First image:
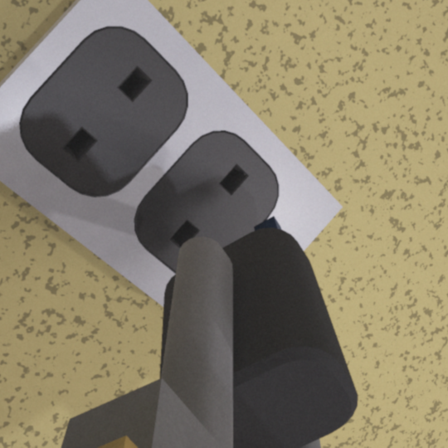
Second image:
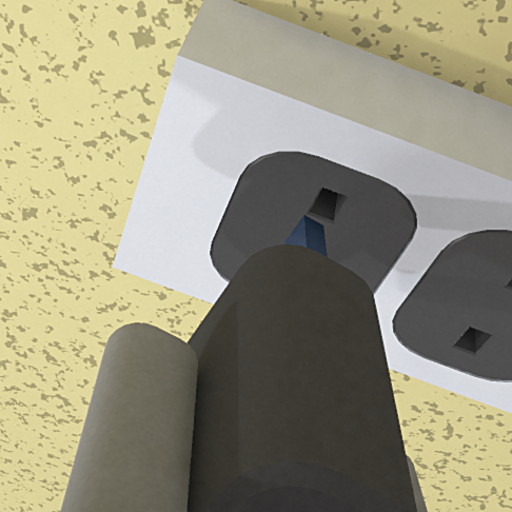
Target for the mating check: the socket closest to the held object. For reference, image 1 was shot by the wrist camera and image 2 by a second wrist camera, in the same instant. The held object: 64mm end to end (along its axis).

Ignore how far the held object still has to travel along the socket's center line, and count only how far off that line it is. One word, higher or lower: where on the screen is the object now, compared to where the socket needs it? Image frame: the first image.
lower

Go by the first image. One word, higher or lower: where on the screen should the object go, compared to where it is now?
higher

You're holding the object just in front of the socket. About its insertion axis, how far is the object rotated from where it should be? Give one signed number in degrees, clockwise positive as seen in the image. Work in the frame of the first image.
+12°

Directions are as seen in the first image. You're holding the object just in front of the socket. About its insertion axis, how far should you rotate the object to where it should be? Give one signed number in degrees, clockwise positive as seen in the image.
-12°

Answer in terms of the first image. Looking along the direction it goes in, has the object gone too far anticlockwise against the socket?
No

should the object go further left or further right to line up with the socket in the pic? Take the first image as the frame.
further left

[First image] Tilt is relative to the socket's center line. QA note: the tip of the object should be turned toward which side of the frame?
Left

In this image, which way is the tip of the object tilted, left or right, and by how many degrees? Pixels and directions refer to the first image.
Right, 16 degrees

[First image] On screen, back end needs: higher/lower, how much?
Higher, 11°

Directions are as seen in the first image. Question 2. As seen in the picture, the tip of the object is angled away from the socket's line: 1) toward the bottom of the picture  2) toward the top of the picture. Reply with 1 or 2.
2
